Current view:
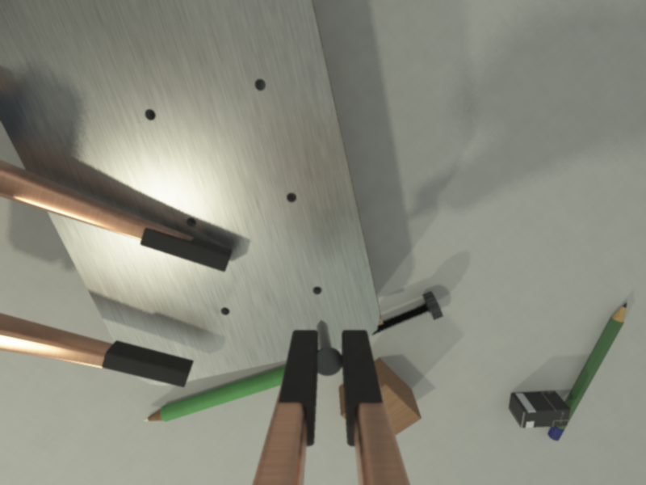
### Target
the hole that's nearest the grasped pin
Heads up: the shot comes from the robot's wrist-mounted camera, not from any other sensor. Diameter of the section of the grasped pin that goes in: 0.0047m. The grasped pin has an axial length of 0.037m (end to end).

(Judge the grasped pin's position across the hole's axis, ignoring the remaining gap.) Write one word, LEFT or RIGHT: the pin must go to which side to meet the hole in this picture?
LEFT
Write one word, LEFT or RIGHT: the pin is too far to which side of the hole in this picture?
RIGHT
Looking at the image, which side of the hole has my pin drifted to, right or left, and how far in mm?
Right, 1.9 mm
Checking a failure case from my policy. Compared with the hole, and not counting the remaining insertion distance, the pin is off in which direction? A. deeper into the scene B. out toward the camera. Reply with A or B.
B
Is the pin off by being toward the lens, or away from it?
Toward the lens, 5.8 mm.
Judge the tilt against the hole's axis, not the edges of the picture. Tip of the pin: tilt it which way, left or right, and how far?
3° to the right
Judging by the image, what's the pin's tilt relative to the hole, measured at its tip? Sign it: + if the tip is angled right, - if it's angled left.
-3°
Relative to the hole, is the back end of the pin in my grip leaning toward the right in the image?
Yes
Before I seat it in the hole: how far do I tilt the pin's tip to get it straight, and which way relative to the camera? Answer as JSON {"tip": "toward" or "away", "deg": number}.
{"tip": "toward", "deg": 9}
